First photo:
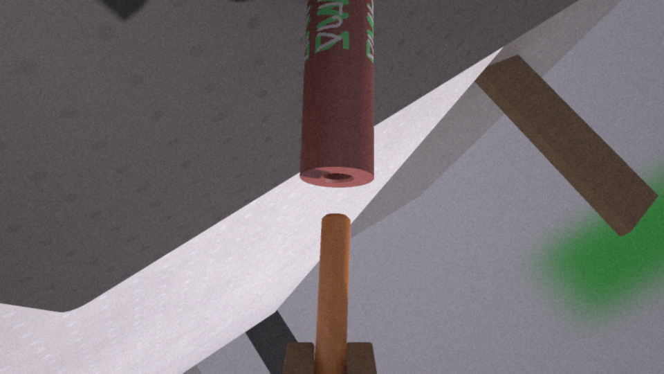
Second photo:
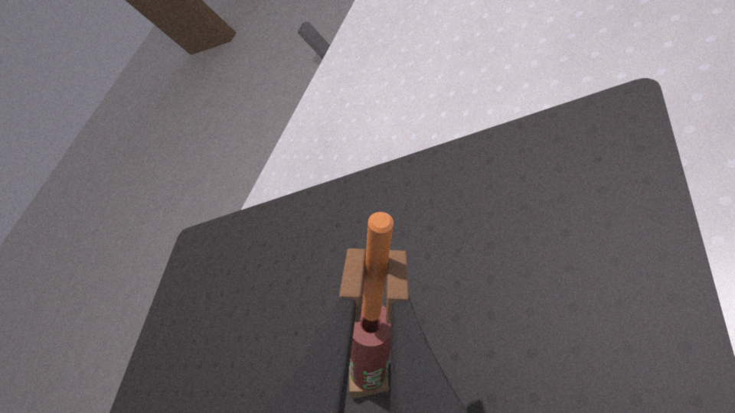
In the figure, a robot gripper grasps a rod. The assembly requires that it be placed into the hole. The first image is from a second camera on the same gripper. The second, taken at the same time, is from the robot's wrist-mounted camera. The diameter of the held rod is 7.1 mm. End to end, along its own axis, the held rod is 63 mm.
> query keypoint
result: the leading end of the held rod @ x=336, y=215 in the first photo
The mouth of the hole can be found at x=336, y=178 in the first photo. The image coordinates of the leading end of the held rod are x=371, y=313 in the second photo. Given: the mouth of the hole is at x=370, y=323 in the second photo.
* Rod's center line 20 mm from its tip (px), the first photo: x=332, y=299
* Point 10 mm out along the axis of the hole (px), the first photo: x=336, y=217
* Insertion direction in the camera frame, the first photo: [0.02, -0.97, 0.26]
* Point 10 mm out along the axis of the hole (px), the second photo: x=371, y=313
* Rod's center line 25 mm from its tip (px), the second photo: x=374, y=283
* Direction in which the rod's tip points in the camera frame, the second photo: [-0.04, 0.59, 0.80]
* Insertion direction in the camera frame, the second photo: [-0.01, 0.61, 0.79]
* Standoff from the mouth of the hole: 9 mm
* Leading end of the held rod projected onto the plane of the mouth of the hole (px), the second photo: x=370, y=323
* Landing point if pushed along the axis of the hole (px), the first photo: x=336, y=178
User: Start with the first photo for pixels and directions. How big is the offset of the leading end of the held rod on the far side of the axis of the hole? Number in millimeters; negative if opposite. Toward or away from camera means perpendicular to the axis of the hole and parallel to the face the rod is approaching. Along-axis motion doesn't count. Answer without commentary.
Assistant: 0
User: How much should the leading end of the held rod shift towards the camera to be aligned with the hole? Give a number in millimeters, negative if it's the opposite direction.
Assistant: 0
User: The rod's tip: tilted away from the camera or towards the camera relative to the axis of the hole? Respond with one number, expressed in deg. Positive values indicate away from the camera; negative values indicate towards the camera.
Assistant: 1
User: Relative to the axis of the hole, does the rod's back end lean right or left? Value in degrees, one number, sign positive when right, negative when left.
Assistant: -1
